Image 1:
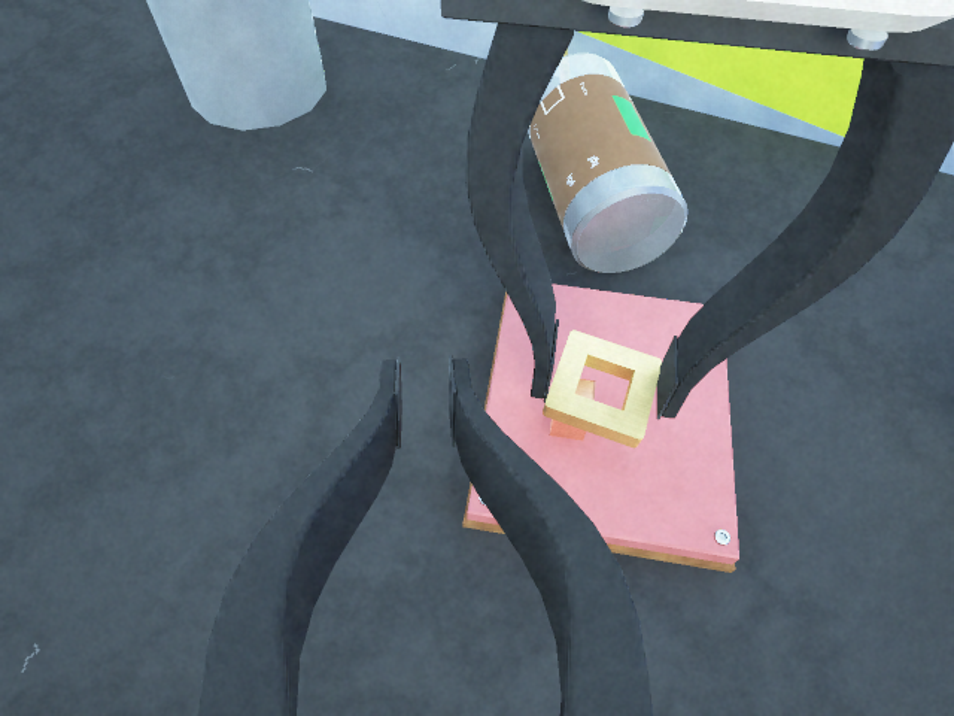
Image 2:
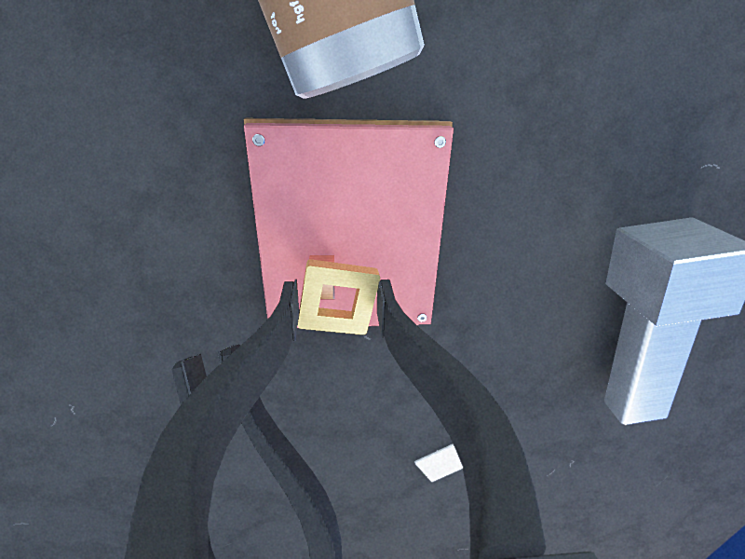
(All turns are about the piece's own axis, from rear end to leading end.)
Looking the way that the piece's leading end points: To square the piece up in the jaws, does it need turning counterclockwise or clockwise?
counterclockwise

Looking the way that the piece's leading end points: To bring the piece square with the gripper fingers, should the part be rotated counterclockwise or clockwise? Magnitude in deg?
counterclockwise, 11°

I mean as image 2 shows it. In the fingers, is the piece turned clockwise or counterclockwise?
clockwise

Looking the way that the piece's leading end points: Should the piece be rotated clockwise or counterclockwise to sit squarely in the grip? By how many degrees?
counterclockwise, 11°
